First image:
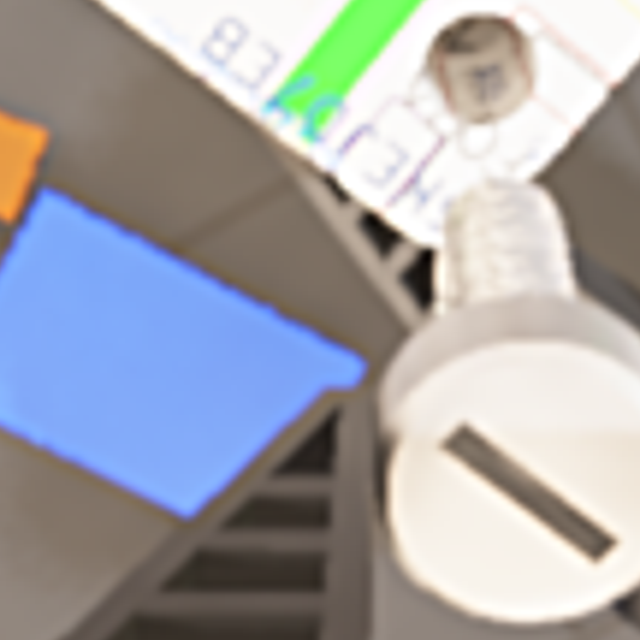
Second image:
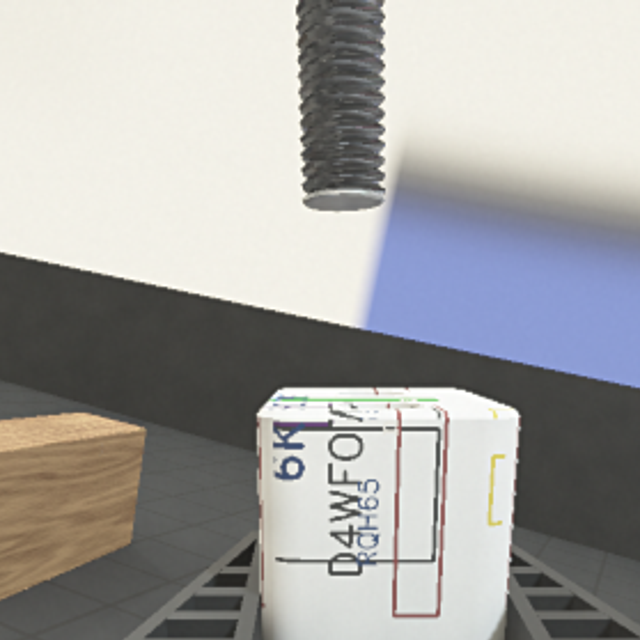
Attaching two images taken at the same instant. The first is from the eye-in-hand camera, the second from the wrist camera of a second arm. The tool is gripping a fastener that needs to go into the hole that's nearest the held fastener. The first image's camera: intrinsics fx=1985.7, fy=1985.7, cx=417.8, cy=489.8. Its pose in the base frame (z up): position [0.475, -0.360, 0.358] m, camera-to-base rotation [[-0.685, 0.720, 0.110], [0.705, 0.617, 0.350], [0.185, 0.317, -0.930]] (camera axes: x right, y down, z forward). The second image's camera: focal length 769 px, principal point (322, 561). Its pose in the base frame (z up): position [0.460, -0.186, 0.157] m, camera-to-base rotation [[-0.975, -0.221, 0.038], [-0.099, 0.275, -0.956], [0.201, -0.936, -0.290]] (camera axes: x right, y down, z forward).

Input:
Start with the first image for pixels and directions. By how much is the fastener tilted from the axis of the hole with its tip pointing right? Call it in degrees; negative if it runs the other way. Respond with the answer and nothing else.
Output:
2
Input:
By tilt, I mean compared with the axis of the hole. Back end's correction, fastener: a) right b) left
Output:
a
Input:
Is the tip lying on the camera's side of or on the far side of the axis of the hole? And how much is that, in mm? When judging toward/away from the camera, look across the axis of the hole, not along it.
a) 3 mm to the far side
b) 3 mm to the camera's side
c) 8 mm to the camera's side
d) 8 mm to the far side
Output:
d
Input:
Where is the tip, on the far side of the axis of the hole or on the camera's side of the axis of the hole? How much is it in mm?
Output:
8 mm to the far side
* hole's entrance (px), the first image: (480, 69)
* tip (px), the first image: (498, 231)
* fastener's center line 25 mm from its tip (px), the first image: (511, 331)
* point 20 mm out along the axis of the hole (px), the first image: (494, 123)
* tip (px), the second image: (343, 204)
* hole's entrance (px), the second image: (382, 405)
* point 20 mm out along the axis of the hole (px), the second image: (385, 269)
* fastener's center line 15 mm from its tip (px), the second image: (341, 83)
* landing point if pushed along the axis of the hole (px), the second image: (342, 408)
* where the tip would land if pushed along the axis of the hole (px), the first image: (478, 144)
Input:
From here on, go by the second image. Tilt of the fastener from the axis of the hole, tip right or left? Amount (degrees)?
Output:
2 degrees right
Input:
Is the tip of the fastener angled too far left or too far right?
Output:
Too far right
